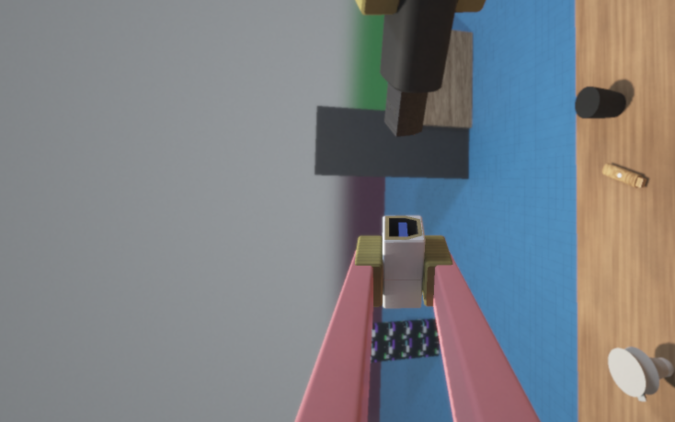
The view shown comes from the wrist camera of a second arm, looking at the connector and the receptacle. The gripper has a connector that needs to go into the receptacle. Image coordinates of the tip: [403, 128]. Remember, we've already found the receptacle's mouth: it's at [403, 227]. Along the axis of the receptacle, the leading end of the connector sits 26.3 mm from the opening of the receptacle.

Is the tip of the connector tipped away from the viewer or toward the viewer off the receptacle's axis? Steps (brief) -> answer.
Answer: If it were straight, the connector would be seen about 70° from end-on
It's seen about 64° from end-on
Its back end leans 70 - 64 = 6° toward the viewer, so its tip points away from the viewer
Answer: away

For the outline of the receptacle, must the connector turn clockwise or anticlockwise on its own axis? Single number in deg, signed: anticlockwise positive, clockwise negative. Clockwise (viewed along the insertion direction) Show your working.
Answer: Across its tip, its midline runs from [389, 130] to [417, 127]
Matched to the receptacle, that would run from [388, 127] to [418, 129]
So it's rolled about 21° anticlockwise
Answer: -21

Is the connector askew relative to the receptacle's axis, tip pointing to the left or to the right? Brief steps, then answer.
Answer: Tip at [403, 128]
20 mm back along its center line: [414, 45]
If it were straight, that would be at [405, 43]
The difference has a component of 8.6 px to the right
At about 4.6 px/mm, that's 8.6 / 4.6 = 1.9 mm
Its back end leans asin(1.9 / 20) = 5° that way, so its tip points to the left
Answer: left

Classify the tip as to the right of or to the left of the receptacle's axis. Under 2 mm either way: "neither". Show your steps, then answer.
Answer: Tip at [403, 128], receptacle at [403, 227]
Gap along the axis ≈ 26.3 mm
Pushed straight in, it lands at [401, 217]
Its miss has a component of 1.8 px to the left
Scale that way ≈ 3.64 px/mm
Offset = 1.8 / 3.64 = 0.5 mm
Answer: neither

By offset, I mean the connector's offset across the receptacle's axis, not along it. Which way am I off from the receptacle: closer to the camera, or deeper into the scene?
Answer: Deeper into the scene.

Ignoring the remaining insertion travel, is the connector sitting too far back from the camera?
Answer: Yes.
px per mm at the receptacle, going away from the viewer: 2.3
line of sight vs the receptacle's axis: 53°
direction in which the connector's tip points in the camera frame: [-0.10, 0.84, 0.54]
